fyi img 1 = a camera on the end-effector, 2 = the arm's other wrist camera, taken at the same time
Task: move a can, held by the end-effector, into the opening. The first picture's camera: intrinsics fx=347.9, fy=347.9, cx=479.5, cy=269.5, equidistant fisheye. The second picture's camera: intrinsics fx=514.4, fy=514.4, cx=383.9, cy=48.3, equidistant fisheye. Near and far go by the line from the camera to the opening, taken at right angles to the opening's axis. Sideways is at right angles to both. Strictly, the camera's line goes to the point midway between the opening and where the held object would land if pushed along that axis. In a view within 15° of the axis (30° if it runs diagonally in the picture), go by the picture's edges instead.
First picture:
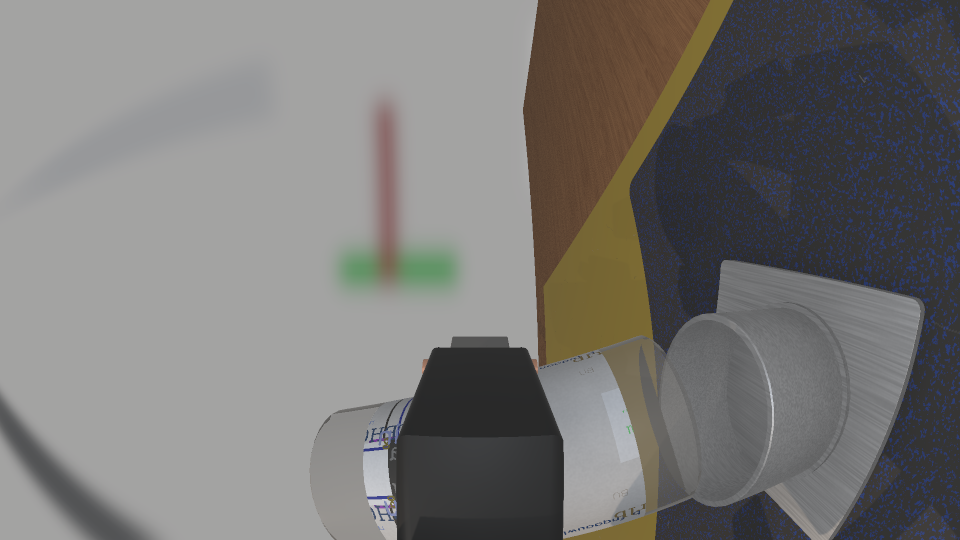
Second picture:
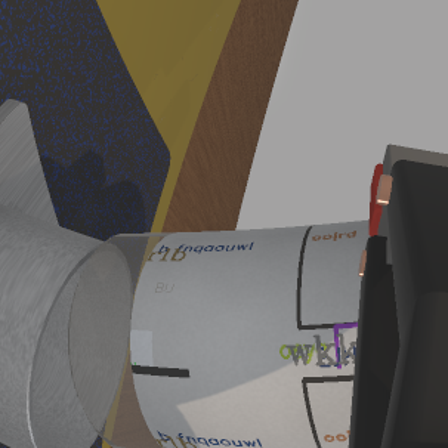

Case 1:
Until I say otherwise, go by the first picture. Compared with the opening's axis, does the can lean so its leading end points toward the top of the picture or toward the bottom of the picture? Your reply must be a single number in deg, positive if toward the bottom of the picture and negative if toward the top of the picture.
-11.4
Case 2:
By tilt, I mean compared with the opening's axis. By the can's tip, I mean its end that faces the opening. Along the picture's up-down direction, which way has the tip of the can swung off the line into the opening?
Upward
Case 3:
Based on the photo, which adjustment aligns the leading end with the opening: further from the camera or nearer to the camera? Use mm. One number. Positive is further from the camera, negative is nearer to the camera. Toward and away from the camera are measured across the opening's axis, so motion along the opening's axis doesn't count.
-7.9
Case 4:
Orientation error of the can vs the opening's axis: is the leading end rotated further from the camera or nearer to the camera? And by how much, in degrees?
14.5° nearer
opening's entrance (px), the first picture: (703, 412)
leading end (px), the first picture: (666, 416)
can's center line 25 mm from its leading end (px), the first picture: (599, 439)
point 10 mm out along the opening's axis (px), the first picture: (680, 416)
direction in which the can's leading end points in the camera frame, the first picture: [0.95, -0.29, -0.13]
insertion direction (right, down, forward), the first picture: [1.00, 0.00, 0.00]
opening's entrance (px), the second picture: (89, 358)
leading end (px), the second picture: (130, 343)
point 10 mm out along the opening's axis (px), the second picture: (122, 369)
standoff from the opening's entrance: 10.8 mm
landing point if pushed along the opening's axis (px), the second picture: (95, 331)
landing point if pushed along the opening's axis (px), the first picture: (691, 412)
